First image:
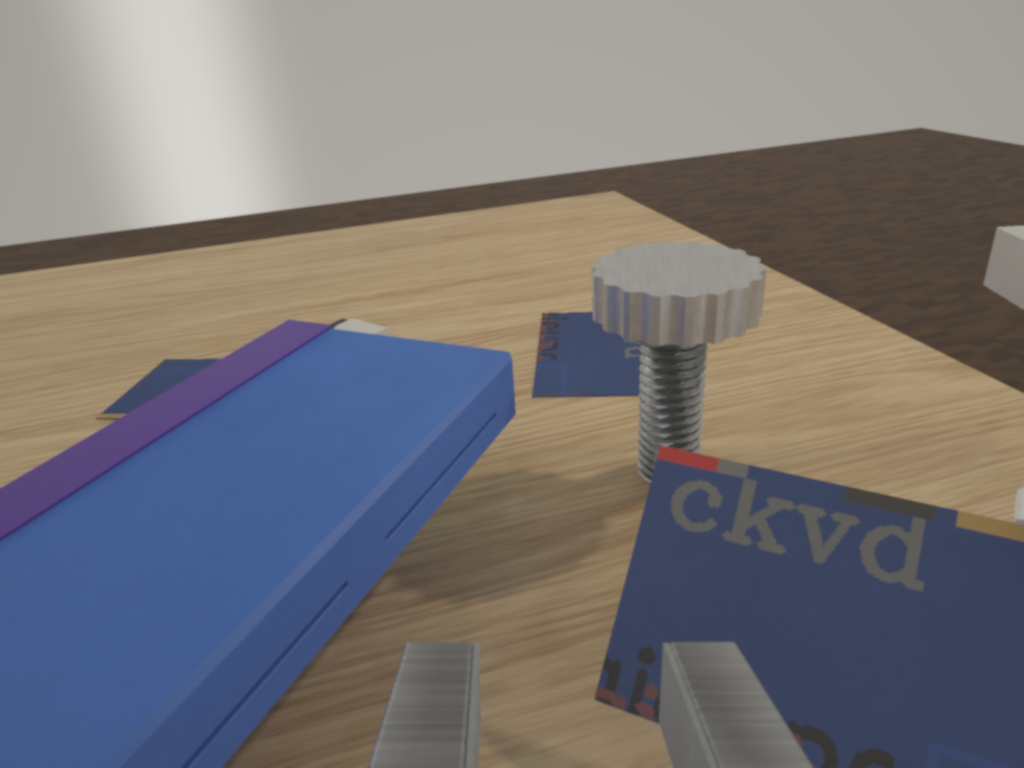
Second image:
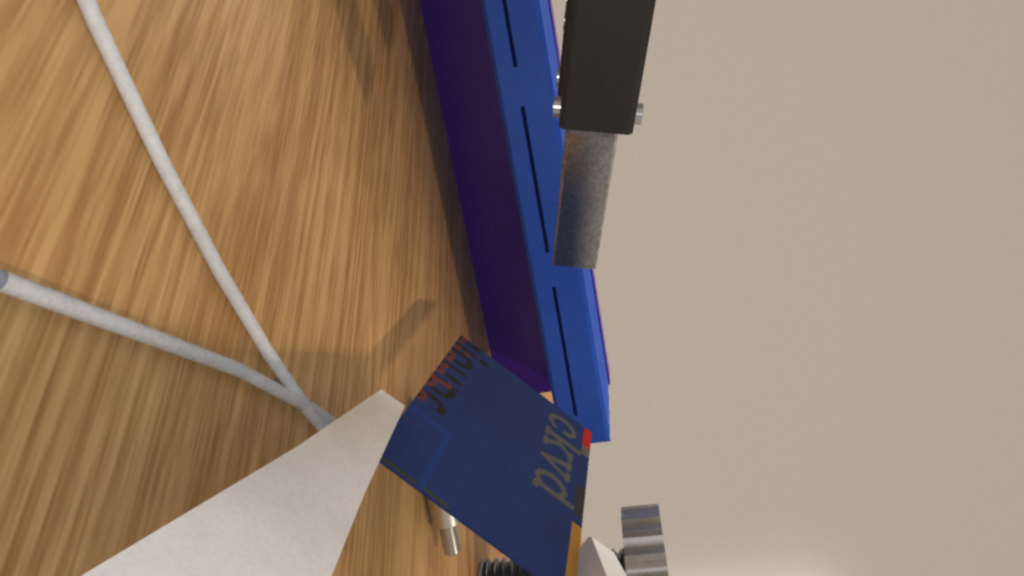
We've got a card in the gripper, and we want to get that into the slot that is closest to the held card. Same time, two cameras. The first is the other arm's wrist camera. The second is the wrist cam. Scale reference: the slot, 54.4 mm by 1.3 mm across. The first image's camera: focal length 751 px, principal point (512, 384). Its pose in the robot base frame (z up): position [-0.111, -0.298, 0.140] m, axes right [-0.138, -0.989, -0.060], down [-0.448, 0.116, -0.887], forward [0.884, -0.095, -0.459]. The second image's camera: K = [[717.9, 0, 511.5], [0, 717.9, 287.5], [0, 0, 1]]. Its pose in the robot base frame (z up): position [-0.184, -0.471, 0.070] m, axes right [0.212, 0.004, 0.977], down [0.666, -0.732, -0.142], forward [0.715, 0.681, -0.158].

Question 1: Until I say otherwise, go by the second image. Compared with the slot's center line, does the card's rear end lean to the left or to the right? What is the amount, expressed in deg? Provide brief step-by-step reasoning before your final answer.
Tip at (525, 384)
50 mm back along its center line: (500, 453)
If it were straight, that would be at (507, 460)
The difference has a component of 8.1 px to the left
At about 3.79 px/mm, that's 8.1 / 3.79 = 2.1 mm
Its rear end leans asin(2.1 / 50) = 2° that way, so its tip points to the right
Final answer: Left, 2°
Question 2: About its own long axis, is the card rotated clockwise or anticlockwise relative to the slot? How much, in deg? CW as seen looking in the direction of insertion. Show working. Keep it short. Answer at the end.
Across its tip, its midline runs from (463, 338) to (587, 430)
Matched to the slot, that would run from (512, 310) to (538, 455)
So it's rolled about 44° anticlockwise
Final answer: Anticlockwise, 44°
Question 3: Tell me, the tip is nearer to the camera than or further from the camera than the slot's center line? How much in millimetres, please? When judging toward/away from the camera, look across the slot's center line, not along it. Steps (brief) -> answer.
The second image: tip at (525, 384), slot at (564, 353)
The first image: tip at (628, 567), slot at (448, 469)
Let g be the gap along the axis, d the offset away from the second image's camera, and s the offset to the right in the second image
s ≈ -11.8 mm
In the second image it looks 12.0 mm out along the axis: 0.36 g + 0.93 d + 0.05 s = 12.0
In the first image it looks 41.2 mm out along the axis: 0.9 g + 0.42 d - 0.14 s = 41.2
Solving: g = 45.9 mm, d = -4.2 mm
Final answer: Nearer, 4.2 mm
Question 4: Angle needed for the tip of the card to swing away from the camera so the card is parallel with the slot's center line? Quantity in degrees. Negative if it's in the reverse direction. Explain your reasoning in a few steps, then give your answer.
Tip at (525, 384)
50 mm back along its center line: (500, 453)
If it were straight, that would be at (507, 460)
The difference has a component of 5.5 px nearer to the camera
At about 3.37 px/mm, that's 5.5 / 3.37 = 1.6 mm
Its rear end leans asin(1.6 / 50) = 2° that way, so its tip points further from the camera
Final answer: -2
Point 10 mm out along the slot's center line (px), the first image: (486, 476)
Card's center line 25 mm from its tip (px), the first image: (751, 603)
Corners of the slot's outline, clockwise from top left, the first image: (494, 414), (494, 418), (389, 538), (388, 533)
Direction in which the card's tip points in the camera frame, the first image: [-0.90, -0.18, 0.40]
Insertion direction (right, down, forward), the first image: [-0.91, -0.14, 0.38]
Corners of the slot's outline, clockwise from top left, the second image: (552, 289), (555, 289), (576, 413), (573, 413)
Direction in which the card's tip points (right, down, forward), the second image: [0.15, -0.24, 0.96]
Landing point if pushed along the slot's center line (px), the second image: (537, 337)
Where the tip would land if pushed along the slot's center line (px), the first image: (436, 522)
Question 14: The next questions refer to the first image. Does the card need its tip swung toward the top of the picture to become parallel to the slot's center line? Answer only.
No
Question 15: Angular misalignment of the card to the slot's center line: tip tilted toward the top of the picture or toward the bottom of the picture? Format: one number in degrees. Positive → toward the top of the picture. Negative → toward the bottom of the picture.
3
